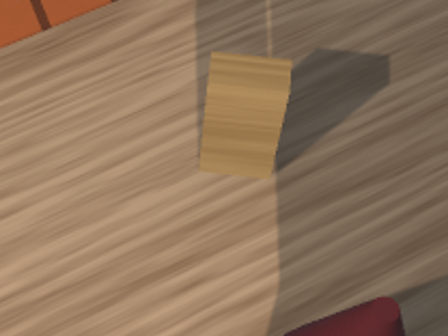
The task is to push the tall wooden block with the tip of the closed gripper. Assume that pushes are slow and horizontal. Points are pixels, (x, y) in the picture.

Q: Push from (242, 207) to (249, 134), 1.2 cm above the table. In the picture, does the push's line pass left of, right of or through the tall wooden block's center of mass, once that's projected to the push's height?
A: Right of it

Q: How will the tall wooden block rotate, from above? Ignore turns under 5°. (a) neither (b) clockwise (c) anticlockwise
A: c
